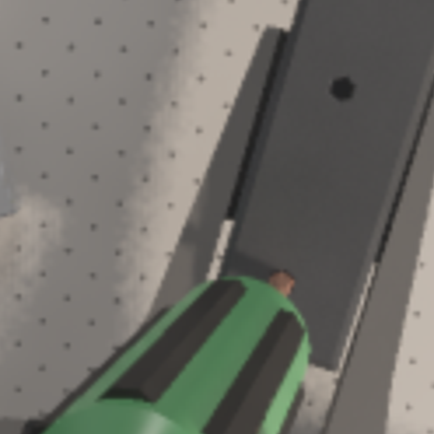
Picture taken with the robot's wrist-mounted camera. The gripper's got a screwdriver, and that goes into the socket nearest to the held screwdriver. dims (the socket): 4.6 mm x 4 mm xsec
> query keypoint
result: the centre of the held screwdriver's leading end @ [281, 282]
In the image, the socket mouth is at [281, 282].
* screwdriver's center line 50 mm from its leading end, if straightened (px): [274, 360]
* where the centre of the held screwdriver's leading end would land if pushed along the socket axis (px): [281, 282]
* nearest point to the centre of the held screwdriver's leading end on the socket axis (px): [281, 282]
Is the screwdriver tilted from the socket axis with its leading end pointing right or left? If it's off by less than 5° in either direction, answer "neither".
right
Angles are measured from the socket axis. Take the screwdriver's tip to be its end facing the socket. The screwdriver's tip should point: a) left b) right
a
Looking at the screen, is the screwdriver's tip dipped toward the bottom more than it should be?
Yes
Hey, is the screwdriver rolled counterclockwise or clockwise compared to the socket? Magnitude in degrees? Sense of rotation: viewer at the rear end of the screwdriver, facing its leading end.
Unclear from this view: probably between 11° clockwise and 26° counterclockwise. A closer look or another angle would help.
